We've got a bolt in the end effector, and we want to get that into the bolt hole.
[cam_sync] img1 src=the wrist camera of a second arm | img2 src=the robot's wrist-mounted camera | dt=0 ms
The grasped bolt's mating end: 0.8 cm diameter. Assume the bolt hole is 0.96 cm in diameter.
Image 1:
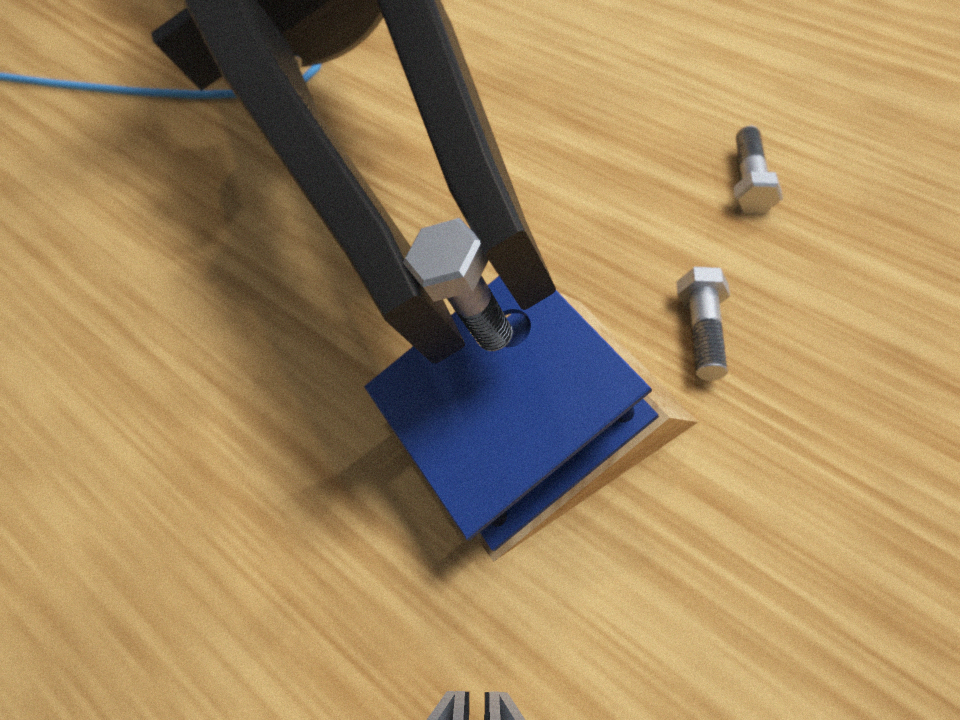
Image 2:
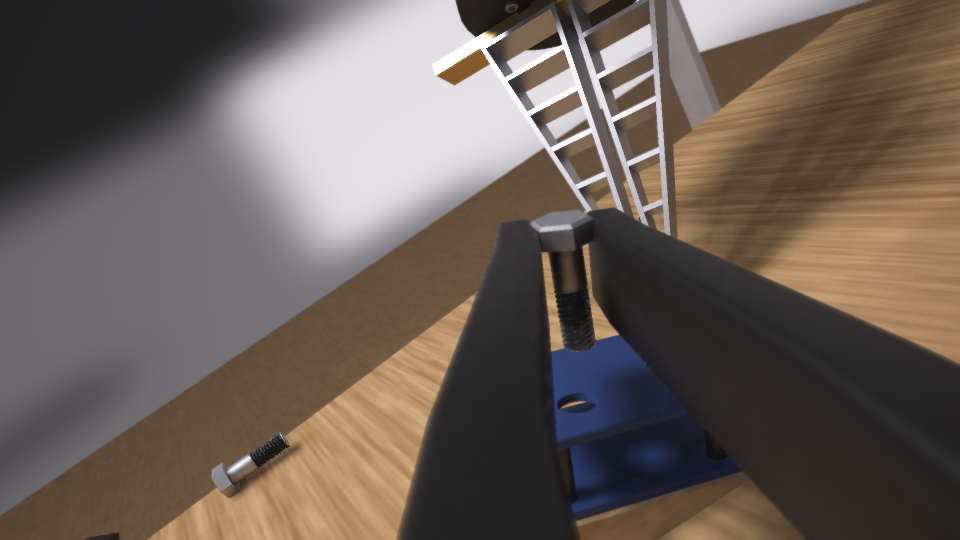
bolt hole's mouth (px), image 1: [510, 327]
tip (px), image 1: [495, 335]
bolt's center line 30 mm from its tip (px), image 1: [442, 253]
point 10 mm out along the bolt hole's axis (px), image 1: [497, 308]
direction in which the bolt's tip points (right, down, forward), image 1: [0.32, 0.43, 0.84]
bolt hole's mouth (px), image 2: [577, 402]
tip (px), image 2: [579, 344]
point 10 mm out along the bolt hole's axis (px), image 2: [571, 363]
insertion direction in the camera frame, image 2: [0.16, 0.95, 0.27]
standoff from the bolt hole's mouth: 11 mm
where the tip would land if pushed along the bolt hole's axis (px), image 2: [585, 388]
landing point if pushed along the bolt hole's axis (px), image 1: [510, 356]

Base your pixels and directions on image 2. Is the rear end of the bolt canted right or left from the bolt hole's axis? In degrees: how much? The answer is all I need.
left, 1°

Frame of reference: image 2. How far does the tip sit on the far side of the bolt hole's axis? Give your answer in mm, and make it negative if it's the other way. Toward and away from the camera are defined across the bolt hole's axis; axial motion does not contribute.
7

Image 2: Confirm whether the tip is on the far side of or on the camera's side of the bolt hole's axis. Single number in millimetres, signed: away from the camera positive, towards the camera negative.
7

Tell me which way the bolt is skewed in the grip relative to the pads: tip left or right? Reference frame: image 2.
right

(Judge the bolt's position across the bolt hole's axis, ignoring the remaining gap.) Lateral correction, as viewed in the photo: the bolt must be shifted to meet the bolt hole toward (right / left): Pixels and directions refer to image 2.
Left

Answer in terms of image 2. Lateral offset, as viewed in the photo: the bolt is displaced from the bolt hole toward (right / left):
Right

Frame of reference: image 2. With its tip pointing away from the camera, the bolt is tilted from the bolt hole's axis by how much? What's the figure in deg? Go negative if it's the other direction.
4

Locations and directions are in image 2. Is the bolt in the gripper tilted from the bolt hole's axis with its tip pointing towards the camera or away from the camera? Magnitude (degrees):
away, 4°

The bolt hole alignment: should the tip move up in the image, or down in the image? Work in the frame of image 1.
up

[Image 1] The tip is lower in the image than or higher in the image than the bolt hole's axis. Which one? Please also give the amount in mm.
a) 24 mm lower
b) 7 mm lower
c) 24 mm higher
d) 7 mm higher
b
